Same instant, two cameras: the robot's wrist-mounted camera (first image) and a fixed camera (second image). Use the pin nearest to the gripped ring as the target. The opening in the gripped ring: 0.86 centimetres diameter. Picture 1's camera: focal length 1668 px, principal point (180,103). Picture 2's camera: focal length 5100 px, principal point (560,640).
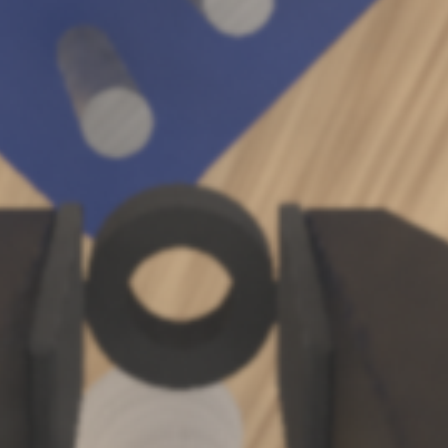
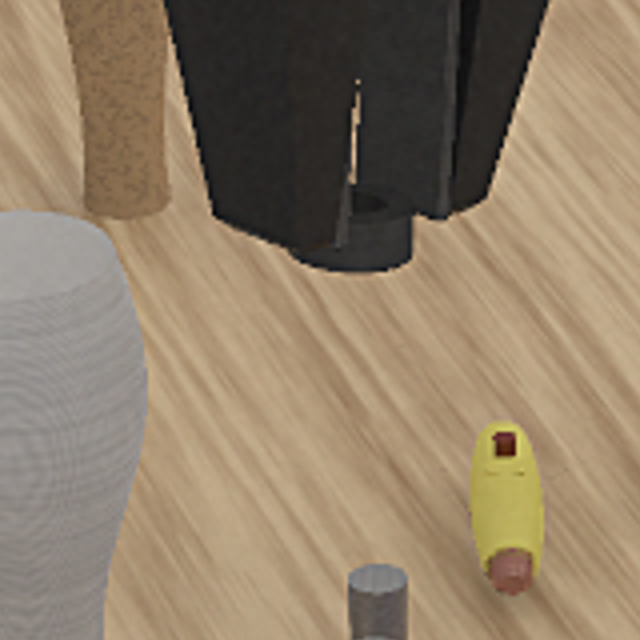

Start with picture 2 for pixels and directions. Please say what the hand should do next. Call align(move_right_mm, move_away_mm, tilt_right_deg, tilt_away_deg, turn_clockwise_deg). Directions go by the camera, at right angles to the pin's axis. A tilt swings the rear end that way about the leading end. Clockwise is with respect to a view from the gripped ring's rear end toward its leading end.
align(2.5, -1.6, -4, -7, 0)
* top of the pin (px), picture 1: (117,122)
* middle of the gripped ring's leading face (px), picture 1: (180,271)
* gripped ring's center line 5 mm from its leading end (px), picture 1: (180,292)
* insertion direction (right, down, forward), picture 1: [-0.14, -0.20, 0.97]
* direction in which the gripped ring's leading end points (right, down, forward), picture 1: [0.00, -0.24, 0.97]
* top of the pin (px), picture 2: (377,578)
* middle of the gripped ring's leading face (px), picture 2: (349,253)
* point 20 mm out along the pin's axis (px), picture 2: (374,442)
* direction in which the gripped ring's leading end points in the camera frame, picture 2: [-0.06, 0.92, 0.39]
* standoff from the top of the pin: 46 mm
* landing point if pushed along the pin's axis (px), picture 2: (358,572)
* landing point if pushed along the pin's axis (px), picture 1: (124,147)
